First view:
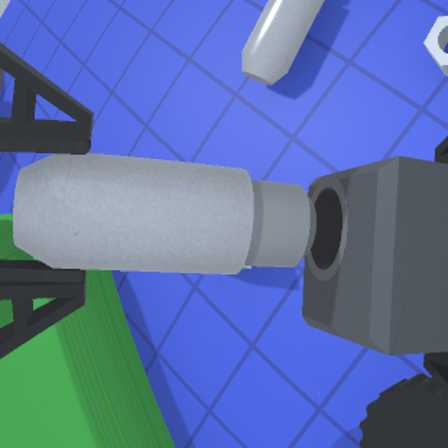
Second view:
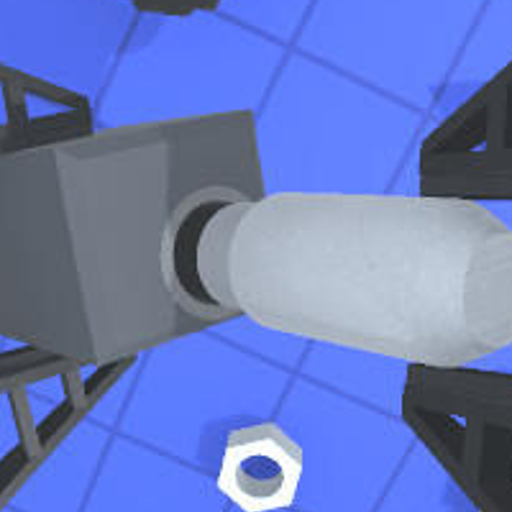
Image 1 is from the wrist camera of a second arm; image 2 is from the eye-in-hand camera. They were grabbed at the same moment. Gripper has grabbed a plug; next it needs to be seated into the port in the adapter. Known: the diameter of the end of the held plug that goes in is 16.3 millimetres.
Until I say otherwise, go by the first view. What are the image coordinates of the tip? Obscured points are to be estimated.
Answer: (304, 226)
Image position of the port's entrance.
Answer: (324, 228)
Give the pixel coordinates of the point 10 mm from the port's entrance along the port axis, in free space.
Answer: (278, 225)
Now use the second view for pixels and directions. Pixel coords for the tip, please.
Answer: (234, 254)
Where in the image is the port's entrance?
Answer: (217, 253)
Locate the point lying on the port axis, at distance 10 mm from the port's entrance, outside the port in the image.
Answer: (254, 256)
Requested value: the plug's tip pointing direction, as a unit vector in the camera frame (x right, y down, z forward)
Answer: [-0.66, -0.12, 0.74]
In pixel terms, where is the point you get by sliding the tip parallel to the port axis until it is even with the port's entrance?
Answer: (217, 253)
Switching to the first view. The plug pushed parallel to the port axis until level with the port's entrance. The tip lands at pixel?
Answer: (324, 228)
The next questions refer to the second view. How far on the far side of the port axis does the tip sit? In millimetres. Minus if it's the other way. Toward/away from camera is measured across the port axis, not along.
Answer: 0
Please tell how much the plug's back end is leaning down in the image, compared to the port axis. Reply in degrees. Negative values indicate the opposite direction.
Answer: 1
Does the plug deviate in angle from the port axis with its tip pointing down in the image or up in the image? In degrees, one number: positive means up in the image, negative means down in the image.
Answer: 1
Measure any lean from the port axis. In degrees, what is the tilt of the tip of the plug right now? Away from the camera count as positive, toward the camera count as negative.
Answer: +3°
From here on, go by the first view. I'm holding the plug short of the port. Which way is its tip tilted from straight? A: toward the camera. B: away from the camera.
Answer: B
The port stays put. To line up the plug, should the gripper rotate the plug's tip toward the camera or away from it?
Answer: Rotate the tip 3° toward the camera.
